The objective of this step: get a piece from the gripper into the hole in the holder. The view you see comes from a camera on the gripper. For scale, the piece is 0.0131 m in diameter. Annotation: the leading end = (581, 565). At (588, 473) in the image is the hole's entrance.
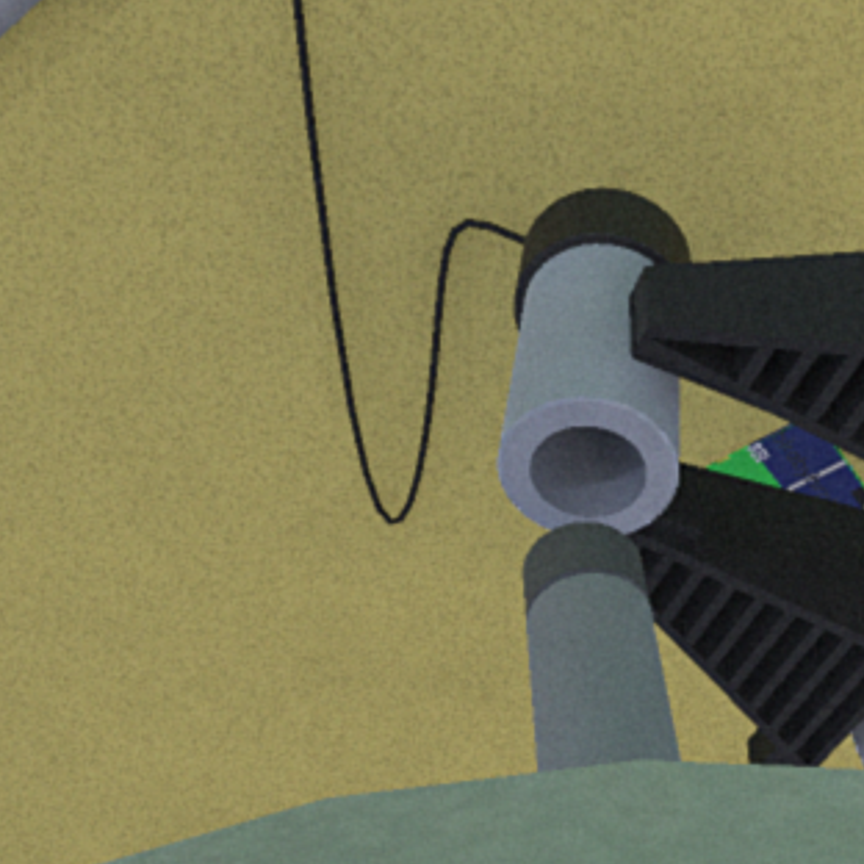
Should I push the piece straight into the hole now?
Not yet. Swing the piece's rear end 8° left and 7° away from the camera, pivoting on its leading end. Shift the piece 3.5 mm towards the camera. Then push it straight in.
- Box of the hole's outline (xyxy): [529, 426, 646, 517]
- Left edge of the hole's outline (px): (529, 467)
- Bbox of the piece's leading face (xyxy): [531, 524, 631, 605]
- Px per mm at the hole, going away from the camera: 6.8
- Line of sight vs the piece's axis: 36°
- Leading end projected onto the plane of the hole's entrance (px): (587, 496)
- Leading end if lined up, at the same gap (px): (581, 541)
